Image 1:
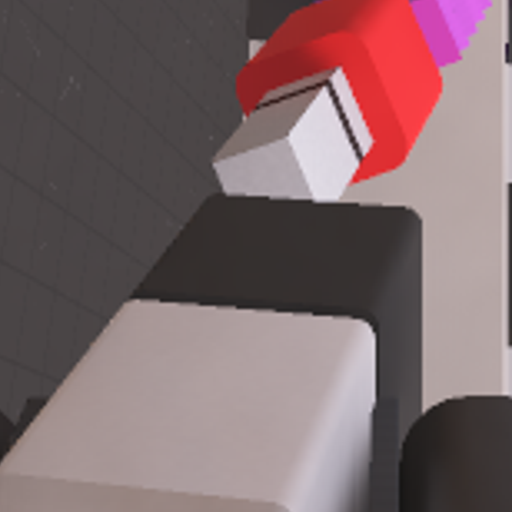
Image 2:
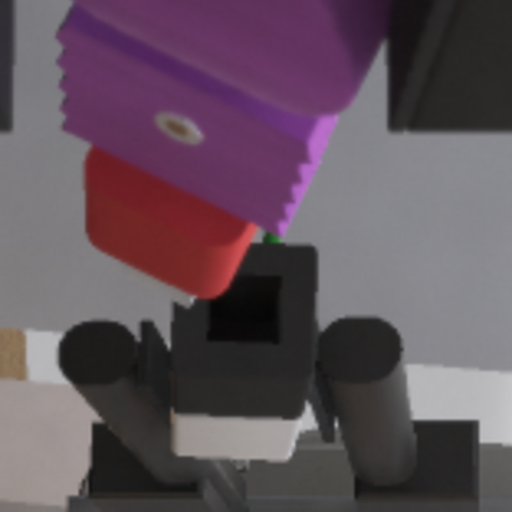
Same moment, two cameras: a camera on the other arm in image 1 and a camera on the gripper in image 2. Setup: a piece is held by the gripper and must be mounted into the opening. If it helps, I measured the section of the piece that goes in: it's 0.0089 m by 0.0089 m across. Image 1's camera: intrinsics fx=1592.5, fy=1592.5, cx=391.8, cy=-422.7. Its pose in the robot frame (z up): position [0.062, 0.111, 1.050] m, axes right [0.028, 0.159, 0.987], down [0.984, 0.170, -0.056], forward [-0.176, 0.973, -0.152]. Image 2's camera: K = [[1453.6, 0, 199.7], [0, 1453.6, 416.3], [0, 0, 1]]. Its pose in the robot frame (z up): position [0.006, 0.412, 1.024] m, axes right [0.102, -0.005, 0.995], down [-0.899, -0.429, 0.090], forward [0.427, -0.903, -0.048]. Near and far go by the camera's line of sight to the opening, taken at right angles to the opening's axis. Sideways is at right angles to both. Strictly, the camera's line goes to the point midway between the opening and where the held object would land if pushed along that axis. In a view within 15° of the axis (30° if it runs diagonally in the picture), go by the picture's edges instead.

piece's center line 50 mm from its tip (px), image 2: (202,77)
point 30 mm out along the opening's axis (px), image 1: (380,177)
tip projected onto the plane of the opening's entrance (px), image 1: (205,281)
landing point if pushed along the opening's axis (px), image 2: (172,317)
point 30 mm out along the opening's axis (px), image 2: (255,214)
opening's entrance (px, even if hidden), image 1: (312,311)
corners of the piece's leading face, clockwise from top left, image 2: (155,212), (219,244), (187,307), (122,274)
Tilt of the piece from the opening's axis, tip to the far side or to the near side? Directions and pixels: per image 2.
far side
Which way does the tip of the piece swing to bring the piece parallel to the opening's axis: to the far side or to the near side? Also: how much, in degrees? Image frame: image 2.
near side, 4°
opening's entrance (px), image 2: (244,308)
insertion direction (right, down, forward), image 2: [-0.01, 0.27, 0.96]
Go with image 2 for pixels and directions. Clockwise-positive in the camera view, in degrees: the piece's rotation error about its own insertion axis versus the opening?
23°
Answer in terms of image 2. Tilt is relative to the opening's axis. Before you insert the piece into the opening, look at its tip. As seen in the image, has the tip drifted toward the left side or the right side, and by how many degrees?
The left side, 4 degrees
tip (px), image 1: (267,190)
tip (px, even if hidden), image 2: (171,259)
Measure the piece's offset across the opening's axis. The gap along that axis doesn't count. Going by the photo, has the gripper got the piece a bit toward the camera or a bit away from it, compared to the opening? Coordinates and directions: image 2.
A bit toward the camera, 1.7 mm.
